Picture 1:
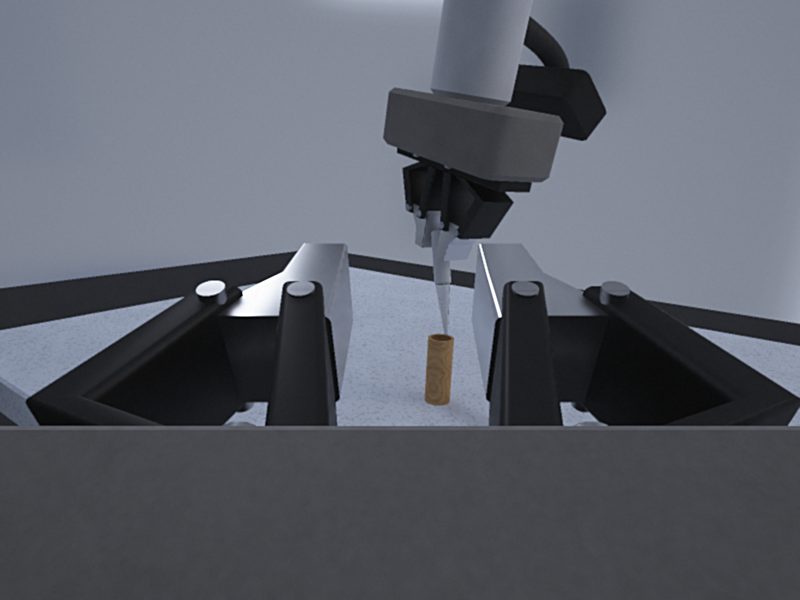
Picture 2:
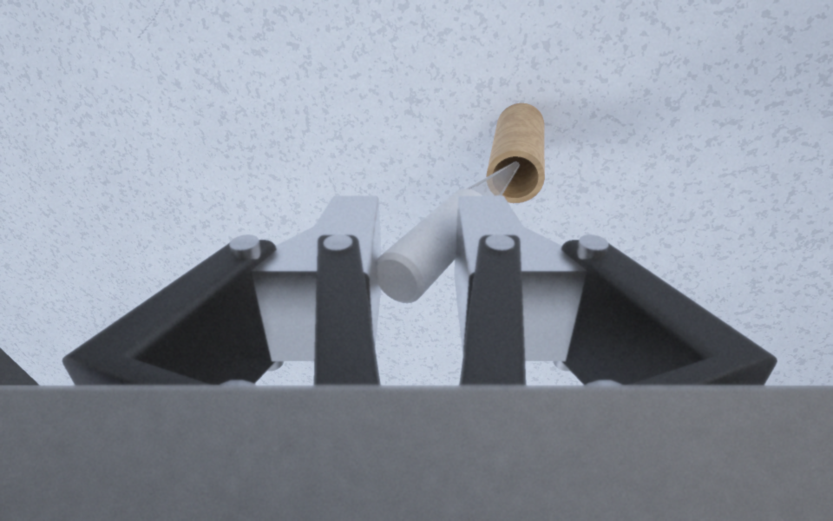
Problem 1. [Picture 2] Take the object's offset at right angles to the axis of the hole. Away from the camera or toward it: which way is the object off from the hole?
toward
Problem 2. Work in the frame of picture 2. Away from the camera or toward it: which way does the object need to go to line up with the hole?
away
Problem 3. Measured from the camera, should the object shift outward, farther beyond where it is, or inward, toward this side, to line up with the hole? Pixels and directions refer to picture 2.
Outward
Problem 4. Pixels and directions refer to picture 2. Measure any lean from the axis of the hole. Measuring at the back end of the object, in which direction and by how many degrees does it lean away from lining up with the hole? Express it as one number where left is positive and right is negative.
+17°
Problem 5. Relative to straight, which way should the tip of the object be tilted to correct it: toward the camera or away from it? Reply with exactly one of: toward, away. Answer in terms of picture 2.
toward
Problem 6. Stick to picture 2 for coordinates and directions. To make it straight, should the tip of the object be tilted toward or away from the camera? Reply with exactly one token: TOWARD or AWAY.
TOWARD
